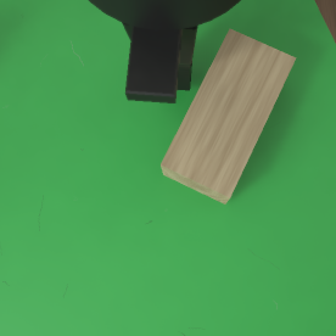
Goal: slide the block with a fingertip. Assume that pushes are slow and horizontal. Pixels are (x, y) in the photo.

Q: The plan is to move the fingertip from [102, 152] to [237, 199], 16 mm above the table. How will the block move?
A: It slides, and turns counterclockwise by about 45° (seen from above).
